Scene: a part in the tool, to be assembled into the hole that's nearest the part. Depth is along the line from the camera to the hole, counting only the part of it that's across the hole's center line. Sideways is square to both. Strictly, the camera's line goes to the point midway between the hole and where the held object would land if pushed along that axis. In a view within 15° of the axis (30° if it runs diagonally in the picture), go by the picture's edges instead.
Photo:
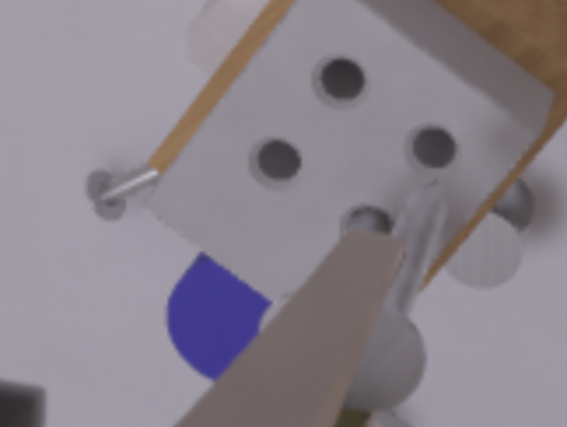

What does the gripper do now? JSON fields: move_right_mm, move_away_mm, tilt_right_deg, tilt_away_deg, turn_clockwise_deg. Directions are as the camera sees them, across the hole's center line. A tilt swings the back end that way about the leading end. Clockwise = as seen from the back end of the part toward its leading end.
{"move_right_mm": -2.4, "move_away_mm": 1.5, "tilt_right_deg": -2, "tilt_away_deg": 2, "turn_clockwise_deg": 0}

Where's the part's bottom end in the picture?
[436, 183]

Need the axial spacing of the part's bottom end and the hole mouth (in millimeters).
11.2 mm

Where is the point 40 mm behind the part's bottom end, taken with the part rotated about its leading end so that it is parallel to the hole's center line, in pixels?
[361, 336]

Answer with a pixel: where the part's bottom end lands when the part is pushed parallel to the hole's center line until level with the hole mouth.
[452, 150]
